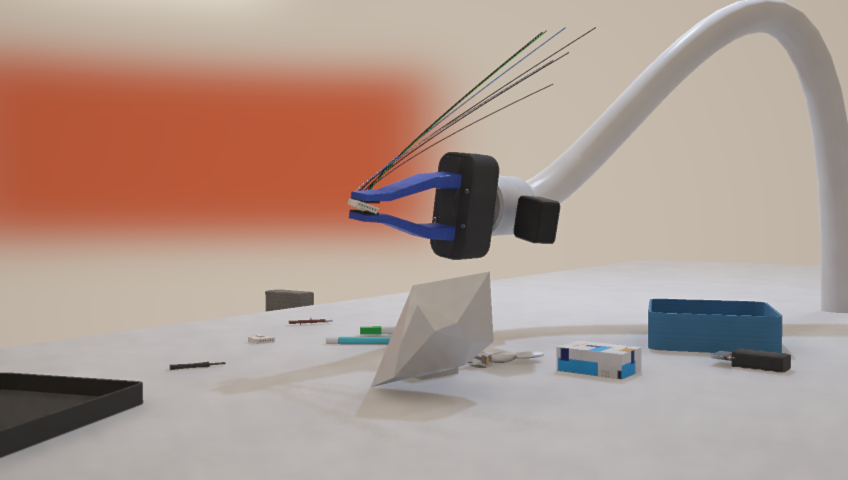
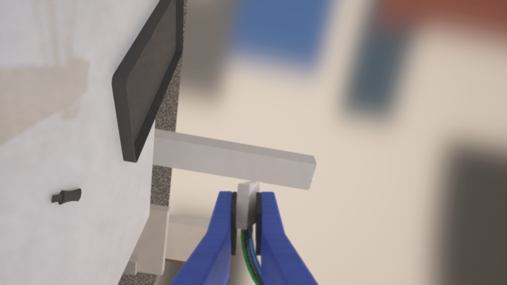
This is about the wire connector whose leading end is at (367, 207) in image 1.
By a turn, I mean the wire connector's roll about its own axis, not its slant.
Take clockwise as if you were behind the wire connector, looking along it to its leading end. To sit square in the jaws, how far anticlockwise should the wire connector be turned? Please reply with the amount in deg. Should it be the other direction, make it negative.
-15

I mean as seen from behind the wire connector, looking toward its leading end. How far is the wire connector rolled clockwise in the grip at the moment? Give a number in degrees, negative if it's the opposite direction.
-15
